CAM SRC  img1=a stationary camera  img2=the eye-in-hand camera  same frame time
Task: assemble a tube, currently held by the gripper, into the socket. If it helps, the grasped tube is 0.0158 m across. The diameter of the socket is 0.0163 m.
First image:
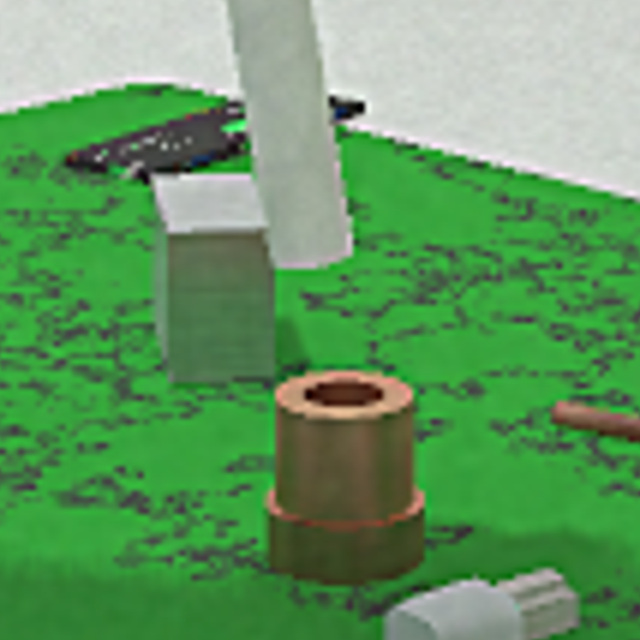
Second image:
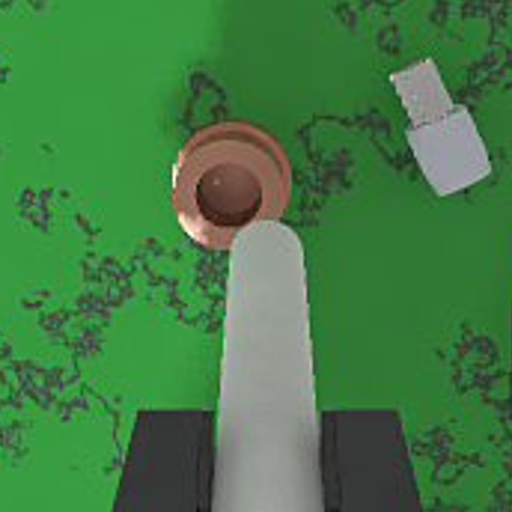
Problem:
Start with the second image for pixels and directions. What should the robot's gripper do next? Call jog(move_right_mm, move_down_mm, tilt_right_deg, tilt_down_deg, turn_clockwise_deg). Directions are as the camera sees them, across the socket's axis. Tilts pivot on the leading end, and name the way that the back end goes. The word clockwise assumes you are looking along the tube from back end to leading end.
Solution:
jog(-9.3, -7.7, 0, -9, 0)
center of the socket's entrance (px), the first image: (343, 394)
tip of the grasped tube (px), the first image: (312, 255)
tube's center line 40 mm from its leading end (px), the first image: (277, 53)
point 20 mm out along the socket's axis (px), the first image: (343, 295)
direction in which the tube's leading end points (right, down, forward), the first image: [0.16, 0.94, 0.28]
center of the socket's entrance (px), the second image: (228, 195)
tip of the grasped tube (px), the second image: (266, 254)
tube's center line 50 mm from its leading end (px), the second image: (267, 357)
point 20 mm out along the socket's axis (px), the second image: (225, 210)
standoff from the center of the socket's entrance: 31 mm
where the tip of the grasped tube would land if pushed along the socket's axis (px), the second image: (266, 226)
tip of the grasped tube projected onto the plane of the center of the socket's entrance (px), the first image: (314, 412)

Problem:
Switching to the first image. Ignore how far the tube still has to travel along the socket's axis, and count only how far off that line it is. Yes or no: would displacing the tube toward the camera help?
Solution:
No

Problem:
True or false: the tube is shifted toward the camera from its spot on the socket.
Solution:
True
